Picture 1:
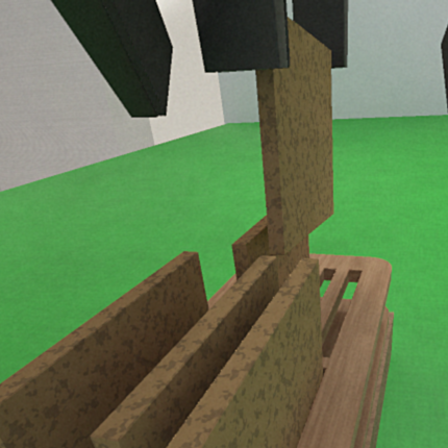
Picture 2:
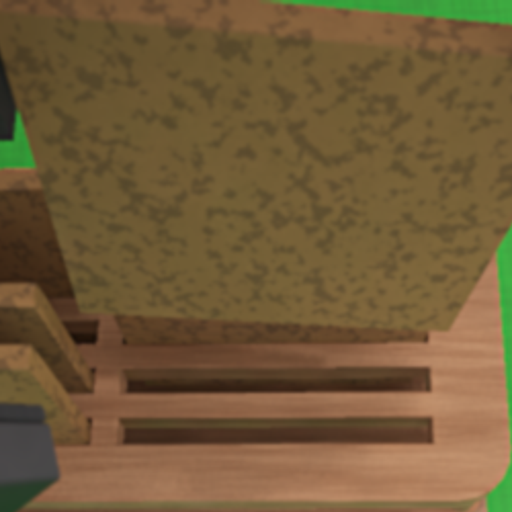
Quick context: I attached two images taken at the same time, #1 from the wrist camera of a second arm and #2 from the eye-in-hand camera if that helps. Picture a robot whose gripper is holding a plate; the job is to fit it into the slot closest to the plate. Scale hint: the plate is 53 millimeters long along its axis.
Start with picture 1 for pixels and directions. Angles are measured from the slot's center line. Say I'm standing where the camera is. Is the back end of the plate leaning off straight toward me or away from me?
Away

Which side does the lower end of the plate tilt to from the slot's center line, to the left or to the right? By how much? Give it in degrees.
0°
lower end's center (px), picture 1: (307, 230)
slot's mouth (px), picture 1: (311, 302)
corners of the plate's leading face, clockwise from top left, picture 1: (269, 254), (323, 214), (333, 214), (284, 255)
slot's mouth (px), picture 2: (274, 379)
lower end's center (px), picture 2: (268, 311)
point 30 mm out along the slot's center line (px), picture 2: (267, 298)
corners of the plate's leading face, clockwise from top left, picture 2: (82, 289), (446, 310), (447, 332), (80, 313)
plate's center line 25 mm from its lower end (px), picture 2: (282, 210)
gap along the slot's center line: 25.9 mm
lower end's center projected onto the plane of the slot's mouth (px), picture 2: (274, 379)
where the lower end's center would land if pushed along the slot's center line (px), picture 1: (311, 302)
